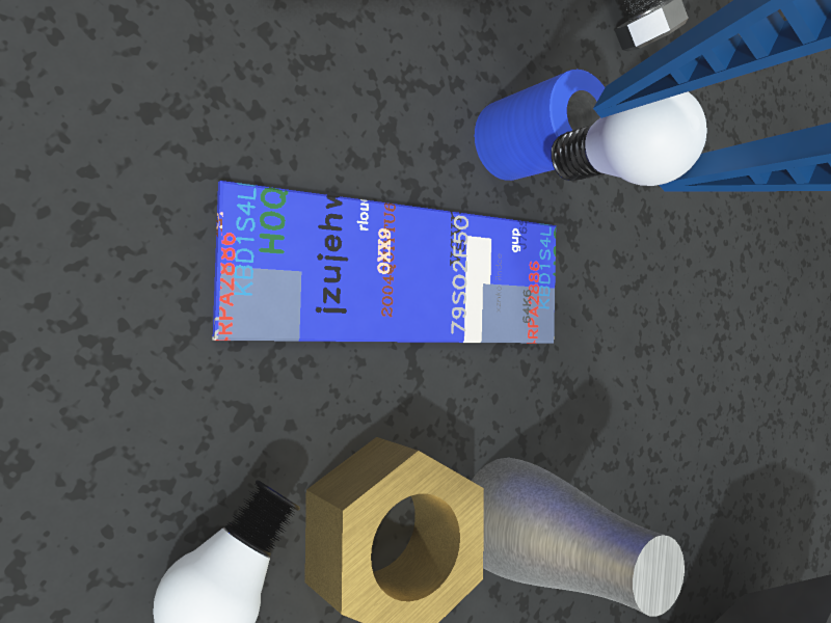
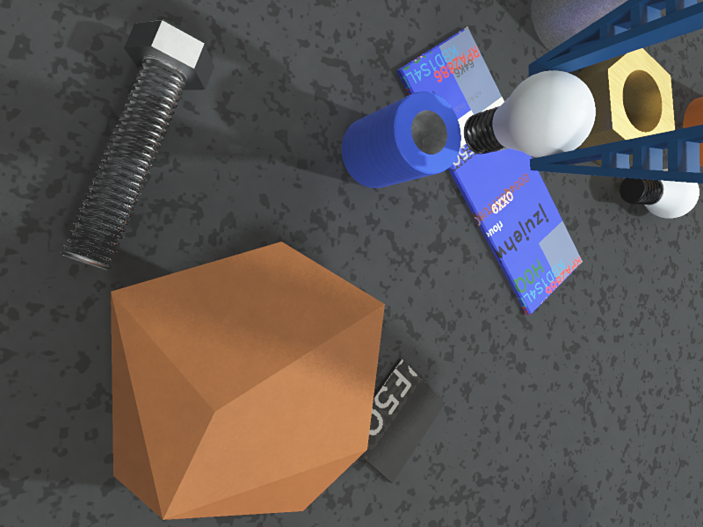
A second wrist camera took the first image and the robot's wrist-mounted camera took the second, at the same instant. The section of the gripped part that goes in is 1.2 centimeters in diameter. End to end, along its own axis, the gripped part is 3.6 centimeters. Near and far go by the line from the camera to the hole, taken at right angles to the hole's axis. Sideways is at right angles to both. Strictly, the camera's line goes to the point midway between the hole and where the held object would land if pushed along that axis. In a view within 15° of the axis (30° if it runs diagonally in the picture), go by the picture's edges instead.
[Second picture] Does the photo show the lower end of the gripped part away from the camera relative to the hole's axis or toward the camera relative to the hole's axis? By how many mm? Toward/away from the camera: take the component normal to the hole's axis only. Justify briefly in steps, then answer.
The second picture: leading end at (478,134), hole at (429,132)
The first picture: leading end at (568,157), hole at (584,114)
Let g be the gap along the axis, d the offset away from the second picture's camera, and s the offset downward in the second picture
s ≈ 4.9 mm
In the second picture it looks 12.8 mm out along the axis: 0.62 g + 0.78 d - 0.02 s = 12.8
In the first picture it looks -6.3 mm out along the axis: 0.75 g - 0.4 d - 0.53 s = -6.3
Solving: g = 2.7 mm, d = 14.4 mm
Answer: Away, 14.4 mm

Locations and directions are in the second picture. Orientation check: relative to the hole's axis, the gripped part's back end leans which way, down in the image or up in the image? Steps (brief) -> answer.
Leading end at (478,134)
30 mm back along its center line: (564,111)
If it were straight, that would be at (561,108)
The difference has a component of 3.9 px down in the image
At about 4.17 px/mm, that's 3.9 / 4.17 = 0.9 mm
Its back end leans asin(0.9 / 30) = 2° that way, so its leading end points up in the image
Answer: Down

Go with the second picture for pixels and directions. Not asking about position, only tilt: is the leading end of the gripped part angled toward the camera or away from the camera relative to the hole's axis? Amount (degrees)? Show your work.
If it were straight, the gripped part would be seen about 43° from end-on
It's seen about 44° from end-on
Its back end leans 44 - 43 = 1° away from the camera, so its leading end points toward the camera
Answer: Toward, 1 degree

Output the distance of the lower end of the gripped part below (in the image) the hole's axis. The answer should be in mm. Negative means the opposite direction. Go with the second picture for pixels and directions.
+4.9
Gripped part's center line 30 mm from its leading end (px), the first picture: (670,129)
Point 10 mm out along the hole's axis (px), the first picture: (615,104)
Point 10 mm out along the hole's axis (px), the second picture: (452,124)
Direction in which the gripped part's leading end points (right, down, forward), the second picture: [-0.50, 0.01, 0.87]
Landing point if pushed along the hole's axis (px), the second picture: (471,136)
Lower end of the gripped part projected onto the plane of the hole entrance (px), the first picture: (559,159)
